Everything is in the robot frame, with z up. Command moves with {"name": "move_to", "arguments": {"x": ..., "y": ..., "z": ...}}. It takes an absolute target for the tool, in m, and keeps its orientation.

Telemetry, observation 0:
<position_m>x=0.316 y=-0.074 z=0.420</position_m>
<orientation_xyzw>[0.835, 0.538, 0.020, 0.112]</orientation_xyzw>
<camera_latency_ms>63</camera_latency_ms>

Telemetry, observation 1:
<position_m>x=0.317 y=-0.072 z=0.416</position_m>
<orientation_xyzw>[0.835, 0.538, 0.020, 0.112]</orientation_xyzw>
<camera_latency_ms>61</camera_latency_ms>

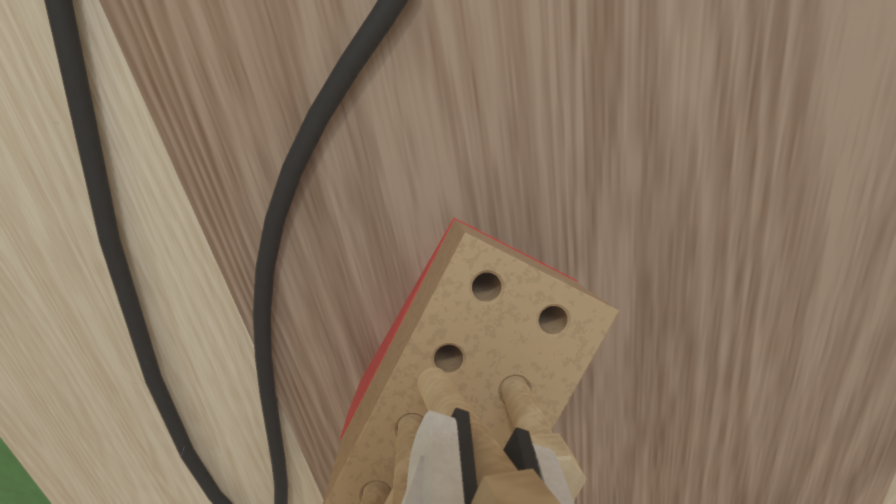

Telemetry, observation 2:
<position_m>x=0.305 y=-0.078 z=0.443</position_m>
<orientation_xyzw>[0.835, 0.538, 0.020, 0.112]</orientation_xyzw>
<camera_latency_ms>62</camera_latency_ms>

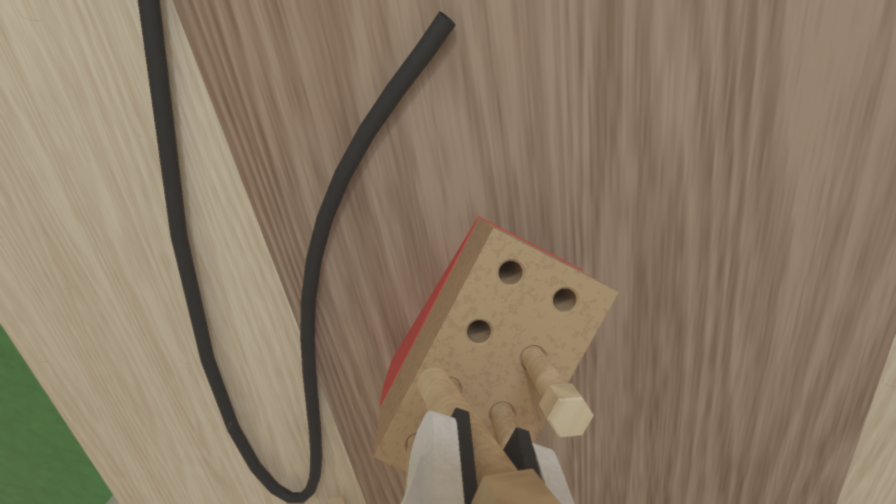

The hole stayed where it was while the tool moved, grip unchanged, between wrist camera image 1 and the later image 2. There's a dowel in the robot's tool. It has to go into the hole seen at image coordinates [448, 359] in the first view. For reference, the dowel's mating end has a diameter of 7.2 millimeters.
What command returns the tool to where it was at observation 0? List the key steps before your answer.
Now at x=0.305 y=-0.078 z=0.443
Move by x=0.011 y=0.004 z=-0.023
x: 0.305 + 0.011 = 0.316
y: -0.078 + 0.004 = -0.074
z: 0.443 - 0.023 = 0.420
Answer: {"name": "move_to", "arguments": {"x": 0.316, "y": -0.074, "z": 0.420}}
